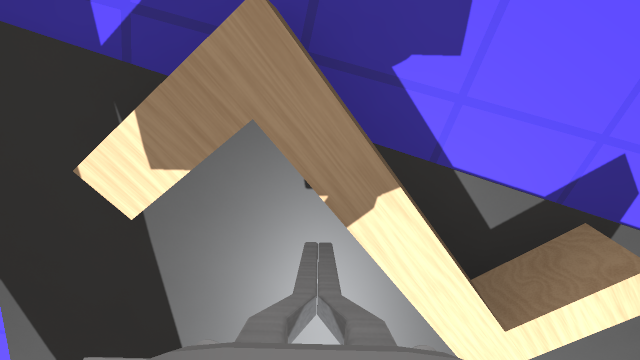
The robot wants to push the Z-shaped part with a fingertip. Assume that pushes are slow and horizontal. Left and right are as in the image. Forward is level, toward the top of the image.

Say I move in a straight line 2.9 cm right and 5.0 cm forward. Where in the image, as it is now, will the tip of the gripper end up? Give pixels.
[420, 109]

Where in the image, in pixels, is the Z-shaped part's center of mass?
[391, 221]

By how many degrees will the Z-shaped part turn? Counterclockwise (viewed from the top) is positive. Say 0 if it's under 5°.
-25

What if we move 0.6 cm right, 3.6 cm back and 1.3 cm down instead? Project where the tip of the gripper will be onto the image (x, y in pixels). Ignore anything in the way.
[331, 299]
